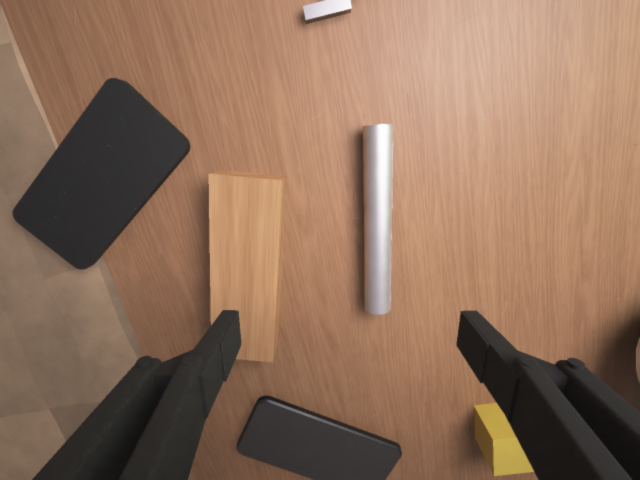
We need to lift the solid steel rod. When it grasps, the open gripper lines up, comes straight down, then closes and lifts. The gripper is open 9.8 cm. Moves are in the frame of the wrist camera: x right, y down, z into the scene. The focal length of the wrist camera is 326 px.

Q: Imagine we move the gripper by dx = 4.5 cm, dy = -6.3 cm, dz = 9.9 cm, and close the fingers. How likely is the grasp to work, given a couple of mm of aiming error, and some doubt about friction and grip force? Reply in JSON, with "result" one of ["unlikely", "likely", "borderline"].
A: {"result": "borderline"}

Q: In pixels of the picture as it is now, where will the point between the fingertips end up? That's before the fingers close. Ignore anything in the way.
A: [396, 209]

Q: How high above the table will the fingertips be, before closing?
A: 1.3 cm

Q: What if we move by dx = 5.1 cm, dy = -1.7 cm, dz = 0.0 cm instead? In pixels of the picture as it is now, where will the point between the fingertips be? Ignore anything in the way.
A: [462, 289]

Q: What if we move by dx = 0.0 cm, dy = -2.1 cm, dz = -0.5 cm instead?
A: [349, 281]
